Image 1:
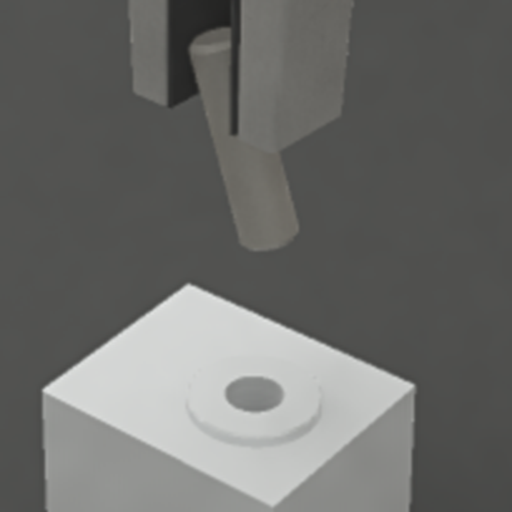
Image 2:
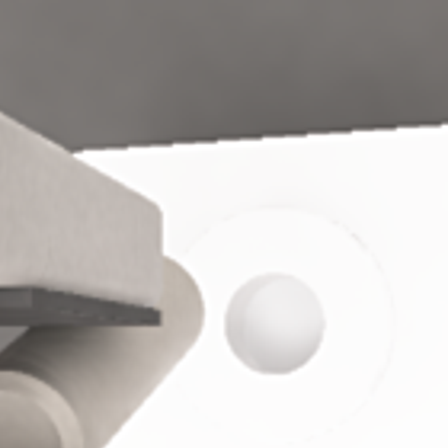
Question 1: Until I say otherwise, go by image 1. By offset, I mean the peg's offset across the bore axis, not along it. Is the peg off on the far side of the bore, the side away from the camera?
Yes
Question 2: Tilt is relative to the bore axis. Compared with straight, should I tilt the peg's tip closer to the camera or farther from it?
Farther from the camera.
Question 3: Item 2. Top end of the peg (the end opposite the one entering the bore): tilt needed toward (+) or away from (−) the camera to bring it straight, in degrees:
11.0°
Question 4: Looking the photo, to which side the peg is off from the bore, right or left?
Right
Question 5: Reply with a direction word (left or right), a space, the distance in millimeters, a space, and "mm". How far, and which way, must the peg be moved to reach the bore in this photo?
left 3 mm
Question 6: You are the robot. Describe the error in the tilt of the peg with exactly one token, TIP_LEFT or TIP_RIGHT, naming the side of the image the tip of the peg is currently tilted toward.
TIP_RIGHT
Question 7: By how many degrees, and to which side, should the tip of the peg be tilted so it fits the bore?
14.3° to the left
